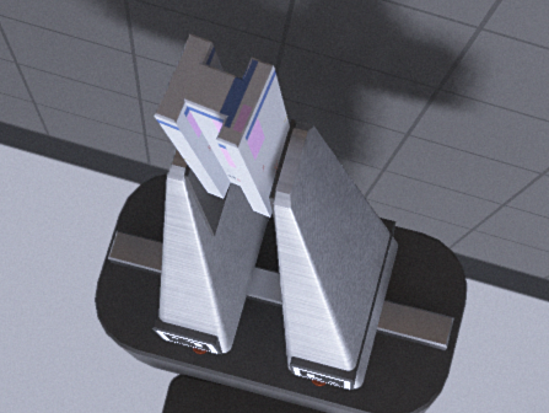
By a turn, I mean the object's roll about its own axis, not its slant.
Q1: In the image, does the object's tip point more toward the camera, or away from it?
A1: Toward

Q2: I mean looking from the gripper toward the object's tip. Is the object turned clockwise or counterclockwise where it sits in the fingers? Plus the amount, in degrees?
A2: Counterclockwise, 7.6 degrees

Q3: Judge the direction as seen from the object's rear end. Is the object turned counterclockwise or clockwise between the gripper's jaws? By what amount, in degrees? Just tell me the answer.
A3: Counterclockwise, 7.6 degrees

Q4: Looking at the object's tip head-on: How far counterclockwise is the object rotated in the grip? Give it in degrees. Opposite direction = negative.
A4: -7.6

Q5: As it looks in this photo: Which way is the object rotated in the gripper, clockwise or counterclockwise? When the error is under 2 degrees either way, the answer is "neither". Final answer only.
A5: Clockwise
